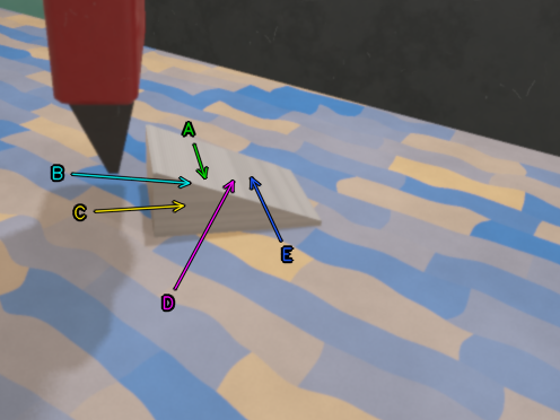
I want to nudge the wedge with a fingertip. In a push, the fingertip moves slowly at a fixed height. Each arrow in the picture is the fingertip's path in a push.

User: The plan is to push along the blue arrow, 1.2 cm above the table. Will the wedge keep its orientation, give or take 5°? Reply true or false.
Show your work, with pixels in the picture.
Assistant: The push goes from (281, 240) to (251, 178).
In the picture, it goes mostly up.
The center of mass is at (207, 184).
The push's line passes right of the center of mass.
Pushing up, right of the center of mass, turns it counterclockwise.
Answer: false
